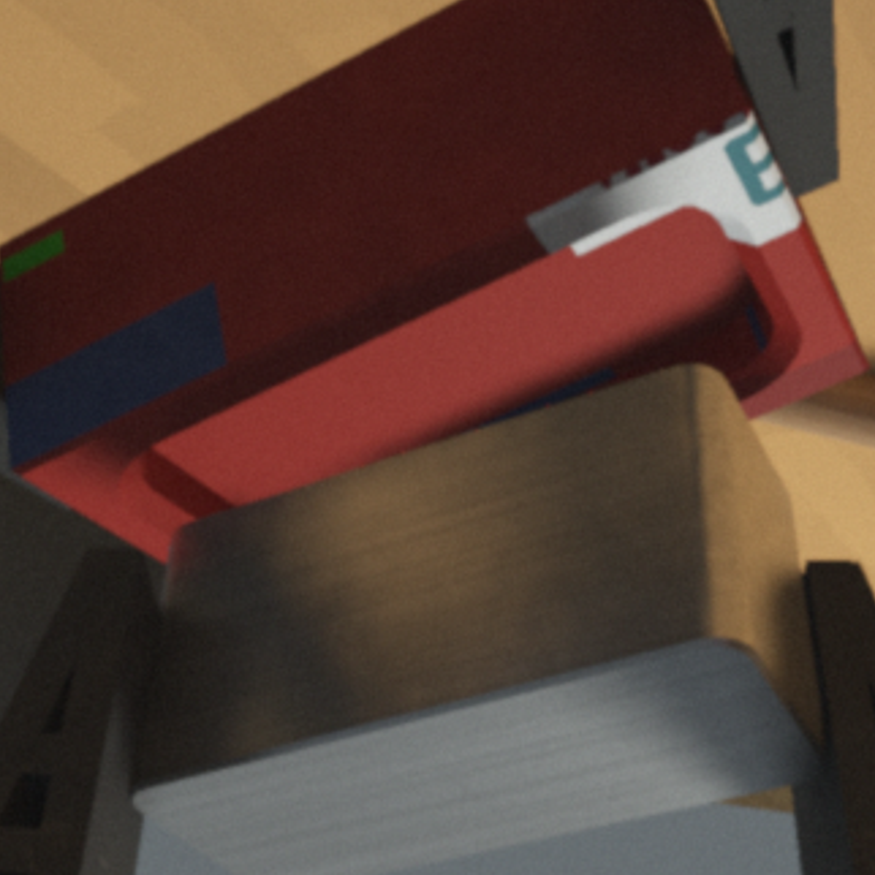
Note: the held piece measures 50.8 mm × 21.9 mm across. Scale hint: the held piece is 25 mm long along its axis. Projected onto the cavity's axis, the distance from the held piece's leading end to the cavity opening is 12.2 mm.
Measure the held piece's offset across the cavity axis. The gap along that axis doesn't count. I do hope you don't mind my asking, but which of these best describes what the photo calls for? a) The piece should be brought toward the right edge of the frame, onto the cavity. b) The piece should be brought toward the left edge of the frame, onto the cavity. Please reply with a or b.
a
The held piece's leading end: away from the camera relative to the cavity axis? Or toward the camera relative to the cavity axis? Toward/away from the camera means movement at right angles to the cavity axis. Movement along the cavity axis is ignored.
toward
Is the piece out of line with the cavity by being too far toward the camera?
Yes
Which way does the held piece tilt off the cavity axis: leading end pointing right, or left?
right
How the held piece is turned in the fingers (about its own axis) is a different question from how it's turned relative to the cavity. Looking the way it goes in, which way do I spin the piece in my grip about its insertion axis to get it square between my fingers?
Clockwise
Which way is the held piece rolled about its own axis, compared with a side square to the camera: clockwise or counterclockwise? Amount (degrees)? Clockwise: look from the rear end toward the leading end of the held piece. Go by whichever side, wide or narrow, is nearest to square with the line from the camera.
28° counterclockwise
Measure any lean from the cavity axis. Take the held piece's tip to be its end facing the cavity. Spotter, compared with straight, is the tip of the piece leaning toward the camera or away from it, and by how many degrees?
Away from the camera, 8°
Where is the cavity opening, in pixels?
(465, 421)
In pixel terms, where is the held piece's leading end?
(476, 519)
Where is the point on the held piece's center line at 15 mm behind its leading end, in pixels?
(473, 669)
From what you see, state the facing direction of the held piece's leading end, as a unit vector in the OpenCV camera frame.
[0.00, -0.79, 0.62]
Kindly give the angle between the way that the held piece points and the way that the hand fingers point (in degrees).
0
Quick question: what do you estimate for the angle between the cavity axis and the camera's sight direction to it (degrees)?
56
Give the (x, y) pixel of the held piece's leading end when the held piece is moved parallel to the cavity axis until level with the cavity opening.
(448, 405)
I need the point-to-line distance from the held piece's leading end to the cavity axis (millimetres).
3.4
